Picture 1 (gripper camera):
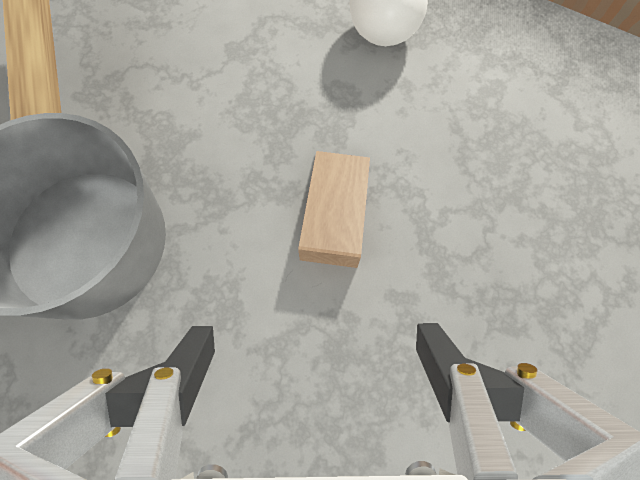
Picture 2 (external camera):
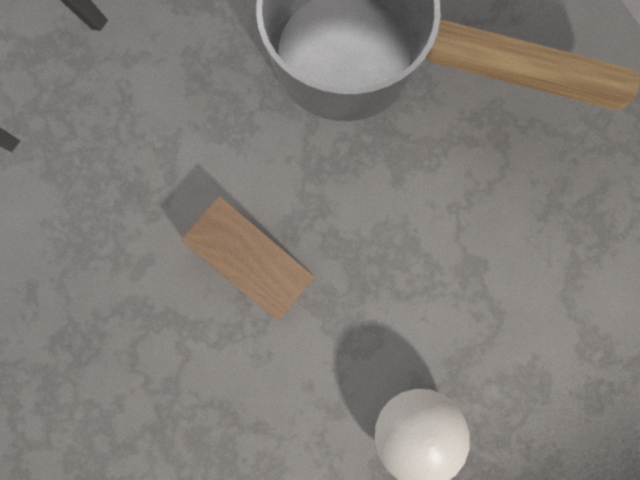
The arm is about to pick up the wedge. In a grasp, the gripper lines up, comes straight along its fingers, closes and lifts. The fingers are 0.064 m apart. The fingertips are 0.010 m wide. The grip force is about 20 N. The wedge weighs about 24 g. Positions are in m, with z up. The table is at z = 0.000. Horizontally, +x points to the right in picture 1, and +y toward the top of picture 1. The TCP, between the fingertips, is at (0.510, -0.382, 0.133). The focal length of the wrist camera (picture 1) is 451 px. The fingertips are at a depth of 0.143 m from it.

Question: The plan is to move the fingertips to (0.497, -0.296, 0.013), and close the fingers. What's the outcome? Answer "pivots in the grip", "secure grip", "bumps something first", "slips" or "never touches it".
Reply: bumps something first

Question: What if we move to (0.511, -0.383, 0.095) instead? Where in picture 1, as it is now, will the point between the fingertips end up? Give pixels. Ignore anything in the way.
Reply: (318, 350)

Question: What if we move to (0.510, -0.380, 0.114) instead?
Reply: (315, 338)

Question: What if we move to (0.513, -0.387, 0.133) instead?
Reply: (323, 353)

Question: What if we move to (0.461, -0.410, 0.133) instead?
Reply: (149, 433)
